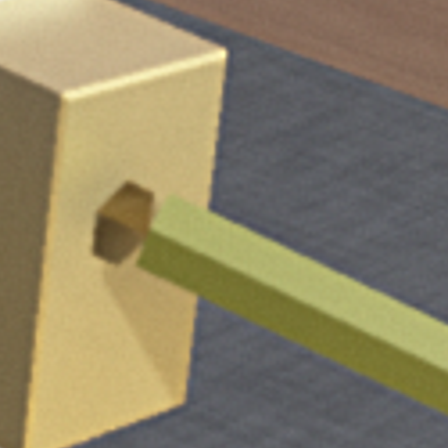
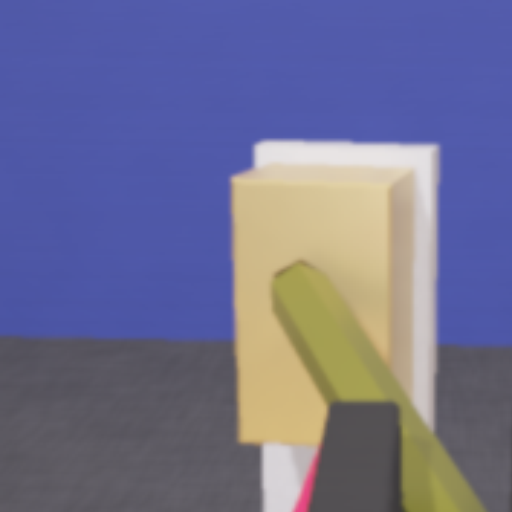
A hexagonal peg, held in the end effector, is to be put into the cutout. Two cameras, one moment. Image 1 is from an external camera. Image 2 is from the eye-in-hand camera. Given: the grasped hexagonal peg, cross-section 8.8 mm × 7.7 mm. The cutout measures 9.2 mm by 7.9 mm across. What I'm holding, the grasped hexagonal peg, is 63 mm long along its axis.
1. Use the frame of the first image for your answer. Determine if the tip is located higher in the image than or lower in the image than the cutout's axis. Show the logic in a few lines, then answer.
Tip at (153, 229), cutout at (122, 223)
Gap along the axis ≈ 3.6 mm
Pushed straight in, it lands at (126, 216)
Its miss has a component of 7.9 px up in the image
Scale that way ≈ 10.51 px/mm
Offset = 7.9 / 10.51 = 0.8 mm
So: higher
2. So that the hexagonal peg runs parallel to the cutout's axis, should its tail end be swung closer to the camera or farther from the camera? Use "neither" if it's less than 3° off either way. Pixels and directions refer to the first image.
closer
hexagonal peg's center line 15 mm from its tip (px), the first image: (295, 297)
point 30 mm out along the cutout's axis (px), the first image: (356, 335)
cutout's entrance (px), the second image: (301, 291)
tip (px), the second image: (298, 292)
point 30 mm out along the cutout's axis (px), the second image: (242, 342)
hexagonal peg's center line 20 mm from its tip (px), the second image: (344, 366)
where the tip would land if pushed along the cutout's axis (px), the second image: (304, 286)
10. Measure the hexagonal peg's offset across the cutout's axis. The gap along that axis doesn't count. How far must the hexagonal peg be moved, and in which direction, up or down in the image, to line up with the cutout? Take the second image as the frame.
0.6 mm down
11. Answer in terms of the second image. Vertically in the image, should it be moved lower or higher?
Lower
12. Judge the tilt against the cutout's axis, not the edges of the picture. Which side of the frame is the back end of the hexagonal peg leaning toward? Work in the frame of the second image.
Right
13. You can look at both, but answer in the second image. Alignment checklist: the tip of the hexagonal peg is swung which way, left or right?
left
